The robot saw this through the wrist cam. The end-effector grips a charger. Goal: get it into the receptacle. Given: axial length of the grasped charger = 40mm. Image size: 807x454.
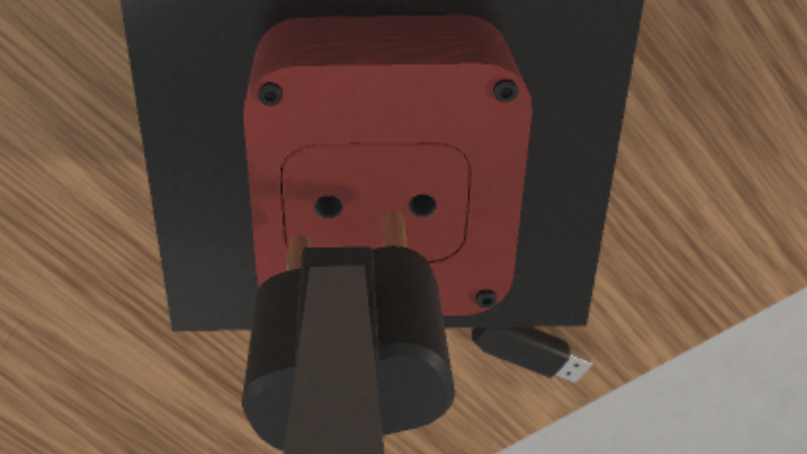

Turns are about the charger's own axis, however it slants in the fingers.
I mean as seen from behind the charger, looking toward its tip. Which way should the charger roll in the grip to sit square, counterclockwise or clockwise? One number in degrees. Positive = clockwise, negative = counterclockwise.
17
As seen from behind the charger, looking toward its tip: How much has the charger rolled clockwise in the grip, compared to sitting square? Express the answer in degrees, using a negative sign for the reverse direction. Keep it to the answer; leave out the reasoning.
-17
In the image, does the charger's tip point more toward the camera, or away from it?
Away
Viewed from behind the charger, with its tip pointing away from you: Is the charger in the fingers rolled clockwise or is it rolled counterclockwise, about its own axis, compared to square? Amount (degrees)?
17° counterclockwise
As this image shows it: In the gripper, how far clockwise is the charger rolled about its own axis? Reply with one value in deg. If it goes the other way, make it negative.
-17
